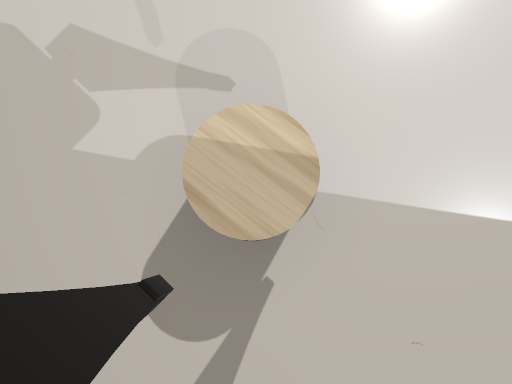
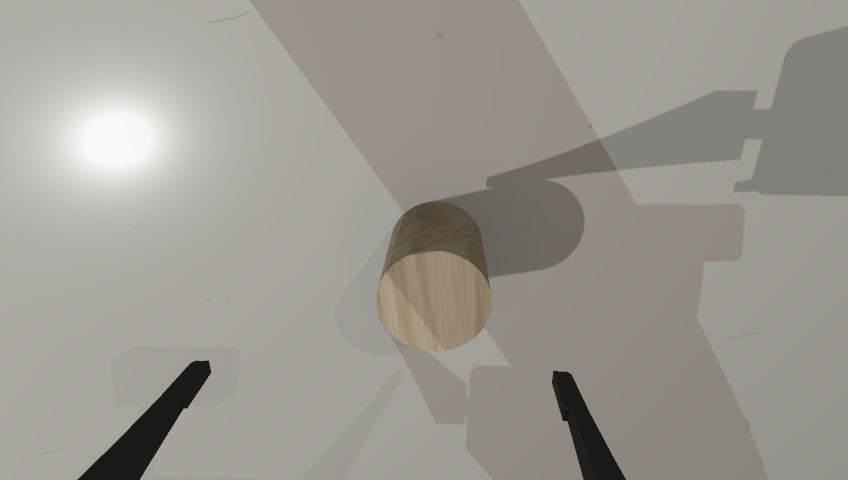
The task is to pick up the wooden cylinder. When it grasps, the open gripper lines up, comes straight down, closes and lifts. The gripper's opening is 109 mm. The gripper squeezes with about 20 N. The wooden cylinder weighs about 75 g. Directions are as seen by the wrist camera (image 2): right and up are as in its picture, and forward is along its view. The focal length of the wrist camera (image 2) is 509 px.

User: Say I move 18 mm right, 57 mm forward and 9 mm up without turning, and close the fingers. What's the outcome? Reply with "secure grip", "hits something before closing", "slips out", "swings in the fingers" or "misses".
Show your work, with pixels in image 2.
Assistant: Open fingertips: (306, 311) and (560, 318)
Their height above the table: 68 mm
Way in: clear.
Between the pads: nothing. They close 5 mm short of it.
Answer: misses

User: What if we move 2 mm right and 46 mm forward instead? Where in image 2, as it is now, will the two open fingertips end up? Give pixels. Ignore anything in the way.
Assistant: (263, 338) and (529, 345)

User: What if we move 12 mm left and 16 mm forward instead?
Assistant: (194, 355) and (505, 364)

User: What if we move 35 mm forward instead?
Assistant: (248, 343) and (529, 351)

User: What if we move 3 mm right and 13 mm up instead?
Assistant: (218, 326) and (560, 336)

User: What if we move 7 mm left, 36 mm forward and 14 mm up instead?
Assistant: (230, 307) and (509, 314)

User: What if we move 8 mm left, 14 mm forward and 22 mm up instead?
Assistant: (204, 294) and (518, 302)

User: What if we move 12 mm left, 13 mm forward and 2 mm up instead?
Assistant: (192, 351) and (508, 360)

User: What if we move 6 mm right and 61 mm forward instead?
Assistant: (282, 331) and (531, 338)
